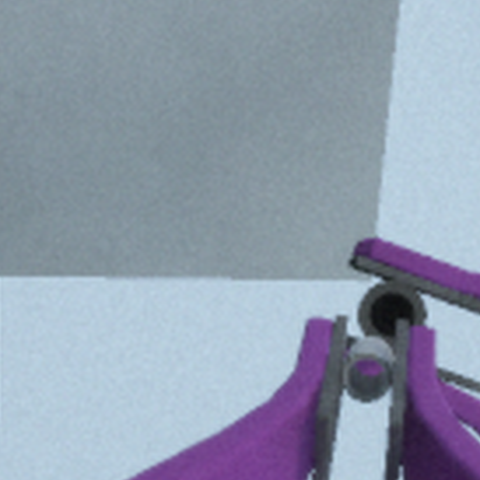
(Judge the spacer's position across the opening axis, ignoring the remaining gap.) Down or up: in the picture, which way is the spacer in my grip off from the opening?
down

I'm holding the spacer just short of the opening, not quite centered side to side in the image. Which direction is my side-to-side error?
Leftward.

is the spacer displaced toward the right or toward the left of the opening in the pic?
toward the left

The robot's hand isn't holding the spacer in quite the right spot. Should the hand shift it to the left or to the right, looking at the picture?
It should shift it to the right.

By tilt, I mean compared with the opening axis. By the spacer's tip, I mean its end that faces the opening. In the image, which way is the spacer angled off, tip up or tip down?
Tip up

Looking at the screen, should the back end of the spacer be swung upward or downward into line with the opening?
upward

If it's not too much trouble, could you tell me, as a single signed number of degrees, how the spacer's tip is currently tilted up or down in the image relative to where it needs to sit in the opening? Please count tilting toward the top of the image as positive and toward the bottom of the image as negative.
+4.4°

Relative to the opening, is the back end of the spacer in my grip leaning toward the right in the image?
No

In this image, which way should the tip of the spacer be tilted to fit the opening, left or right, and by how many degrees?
Left, 2.3 degrees
